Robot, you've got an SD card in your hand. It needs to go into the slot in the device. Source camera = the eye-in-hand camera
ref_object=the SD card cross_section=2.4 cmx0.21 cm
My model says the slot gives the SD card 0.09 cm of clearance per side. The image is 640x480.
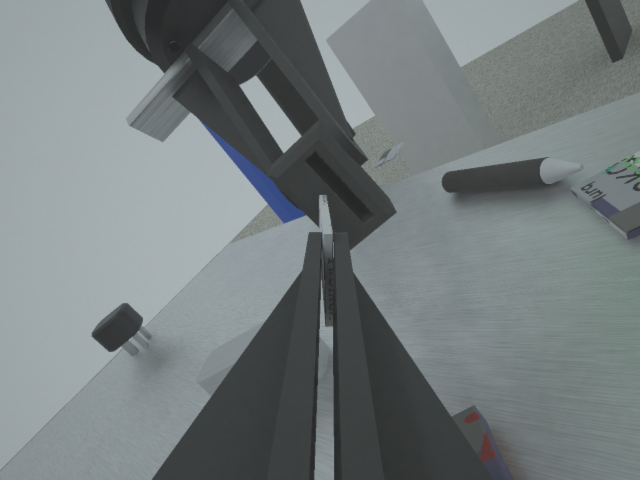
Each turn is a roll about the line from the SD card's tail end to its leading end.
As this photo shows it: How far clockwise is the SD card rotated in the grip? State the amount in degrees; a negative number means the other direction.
-2
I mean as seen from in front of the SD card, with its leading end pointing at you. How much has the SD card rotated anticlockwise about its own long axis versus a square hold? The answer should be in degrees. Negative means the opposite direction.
-2
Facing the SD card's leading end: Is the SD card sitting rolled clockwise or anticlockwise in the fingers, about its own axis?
Clockwise
